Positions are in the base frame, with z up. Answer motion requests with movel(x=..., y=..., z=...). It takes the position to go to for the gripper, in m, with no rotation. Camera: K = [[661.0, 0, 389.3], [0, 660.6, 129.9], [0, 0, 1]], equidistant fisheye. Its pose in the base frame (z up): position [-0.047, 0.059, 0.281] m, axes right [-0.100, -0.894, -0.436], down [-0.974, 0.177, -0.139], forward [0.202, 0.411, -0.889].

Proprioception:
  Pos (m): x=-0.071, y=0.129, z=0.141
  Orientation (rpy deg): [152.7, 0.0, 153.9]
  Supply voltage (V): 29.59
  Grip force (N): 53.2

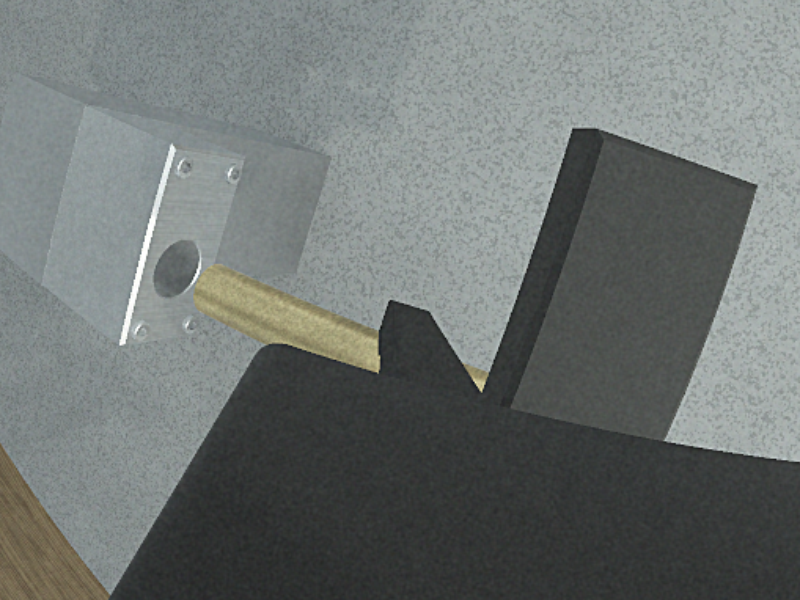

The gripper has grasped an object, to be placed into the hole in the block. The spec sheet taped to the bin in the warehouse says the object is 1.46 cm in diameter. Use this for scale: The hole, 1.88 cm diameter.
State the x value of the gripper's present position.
-0.071 m
